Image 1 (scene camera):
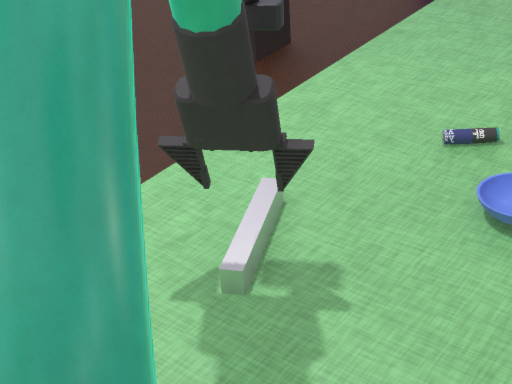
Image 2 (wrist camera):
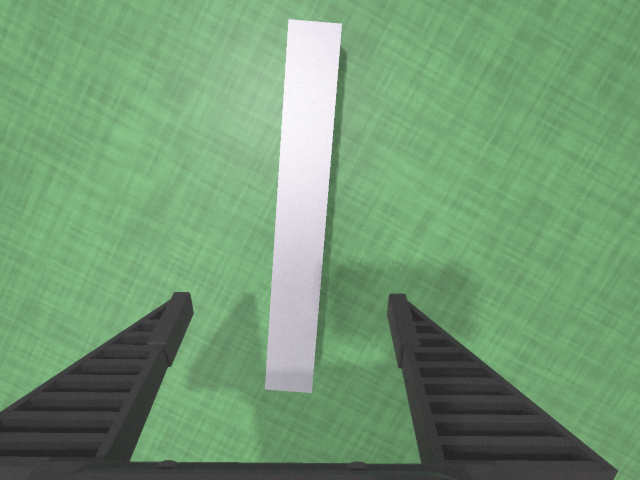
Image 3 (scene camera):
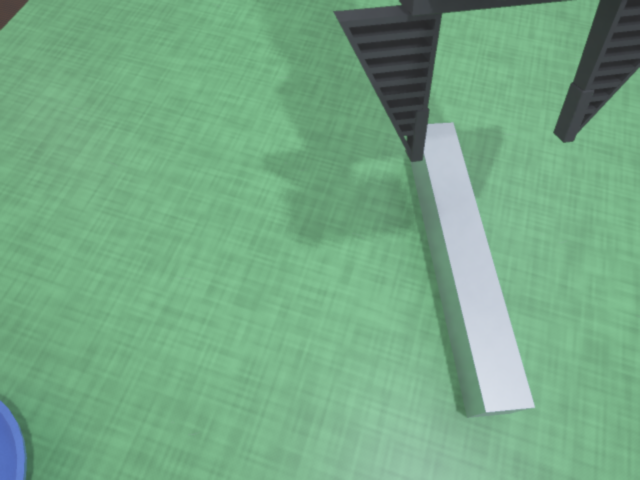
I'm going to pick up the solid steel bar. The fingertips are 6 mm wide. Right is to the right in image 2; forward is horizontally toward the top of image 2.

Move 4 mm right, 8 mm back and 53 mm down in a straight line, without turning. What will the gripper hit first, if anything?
Nothing
